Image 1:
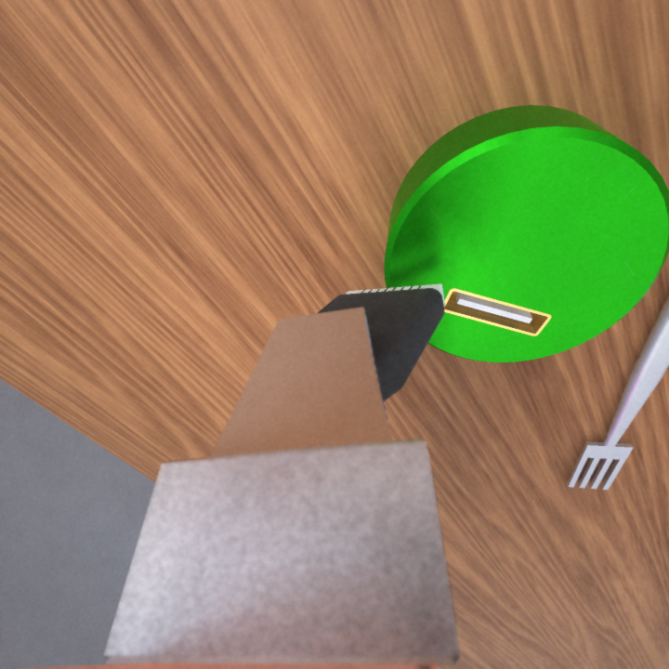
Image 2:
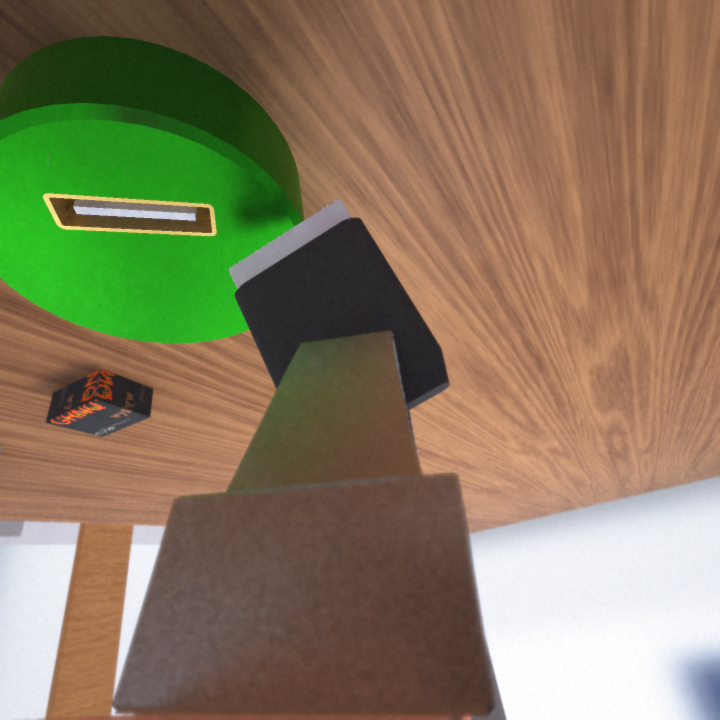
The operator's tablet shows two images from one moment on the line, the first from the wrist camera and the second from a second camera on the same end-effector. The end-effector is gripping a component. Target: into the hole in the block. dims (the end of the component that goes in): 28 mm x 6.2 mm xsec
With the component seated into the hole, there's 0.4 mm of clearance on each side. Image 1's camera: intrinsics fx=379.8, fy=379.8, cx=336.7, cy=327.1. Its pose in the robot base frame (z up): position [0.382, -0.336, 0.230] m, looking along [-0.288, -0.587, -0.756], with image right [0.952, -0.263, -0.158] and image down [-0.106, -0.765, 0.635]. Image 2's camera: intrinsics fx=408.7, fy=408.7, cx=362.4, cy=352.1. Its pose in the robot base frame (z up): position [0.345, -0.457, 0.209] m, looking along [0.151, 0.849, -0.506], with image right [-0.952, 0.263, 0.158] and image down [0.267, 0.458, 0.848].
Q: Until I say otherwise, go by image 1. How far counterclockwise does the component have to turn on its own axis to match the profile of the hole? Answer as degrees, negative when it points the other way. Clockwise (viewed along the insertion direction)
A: -31
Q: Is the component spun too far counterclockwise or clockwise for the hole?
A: Counterclockwise
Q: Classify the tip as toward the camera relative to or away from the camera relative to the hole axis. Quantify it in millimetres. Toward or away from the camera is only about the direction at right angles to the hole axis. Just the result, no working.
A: 13 mm toward
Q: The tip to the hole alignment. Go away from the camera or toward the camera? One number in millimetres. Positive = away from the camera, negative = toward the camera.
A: +13
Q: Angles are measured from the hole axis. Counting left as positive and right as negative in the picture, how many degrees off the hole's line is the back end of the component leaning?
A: 15°
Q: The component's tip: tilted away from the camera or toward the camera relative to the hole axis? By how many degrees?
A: 14° away
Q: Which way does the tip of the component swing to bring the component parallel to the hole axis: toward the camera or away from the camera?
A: Toward
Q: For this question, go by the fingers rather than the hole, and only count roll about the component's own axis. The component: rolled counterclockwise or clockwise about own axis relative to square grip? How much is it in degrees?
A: 14° counterclockwise
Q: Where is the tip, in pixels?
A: (394, 297)
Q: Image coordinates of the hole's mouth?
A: (495, 312)
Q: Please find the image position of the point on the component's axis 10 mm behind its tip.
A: (381, 312)
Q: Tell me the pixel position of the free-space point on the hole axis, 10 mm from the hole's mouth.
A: (500, 334)
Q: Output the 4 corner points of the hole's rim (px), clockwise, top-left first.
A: (453, 290), (548, 316), (535, 334), (443, 308)
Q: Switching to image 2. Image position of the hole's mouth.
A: (136, 216)
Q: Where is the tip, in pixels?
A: (288, 240)
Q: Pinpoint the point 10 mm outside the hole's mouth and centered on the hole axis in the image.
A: (130, 251)
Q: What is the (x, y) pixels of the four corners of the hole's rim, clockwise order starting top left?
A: (48, 197), (209, 207), (212, 233), (62, 225)
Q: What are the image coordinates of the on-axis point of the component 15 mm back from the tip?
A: (317, 294)
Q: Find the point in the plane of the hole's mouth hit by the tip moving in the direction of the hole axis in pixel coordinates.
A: (286, 223)
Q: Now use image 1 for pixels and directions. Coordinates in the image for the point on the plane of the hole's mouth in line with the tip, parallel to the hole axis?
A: (395, 286)
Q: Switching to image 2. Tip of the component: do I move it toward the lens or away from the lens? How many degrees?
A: Away from the lens, 3°
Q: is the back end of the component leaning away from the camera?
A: yes
